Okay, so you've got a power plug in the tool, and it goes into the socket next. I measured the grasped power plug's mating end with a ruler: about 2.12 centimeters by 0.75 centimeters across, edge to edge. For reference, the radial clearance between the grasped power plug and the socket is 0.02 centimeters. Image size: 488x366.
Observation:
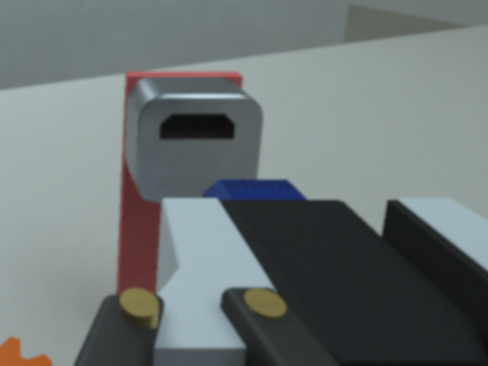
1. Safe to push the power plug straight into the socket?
Yes. It's lined up and straight, so slide it straight in.

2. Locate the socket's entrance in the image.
x=197, y=126

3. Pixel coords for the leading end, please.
x=251, y=194

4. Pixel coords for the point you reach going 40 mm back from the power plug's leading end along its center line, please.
x=371, y=348

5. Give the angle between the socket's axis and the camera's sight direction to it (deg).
29.8 degrees

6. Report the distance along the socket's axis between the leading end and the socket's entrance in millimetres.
35.7 mm

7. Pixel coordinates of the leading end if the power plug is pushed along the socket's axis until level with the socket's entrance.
x=197, y=126

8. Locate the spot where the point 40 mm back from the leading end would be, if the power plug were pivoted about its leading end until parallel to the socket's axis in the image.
x=371, y=348
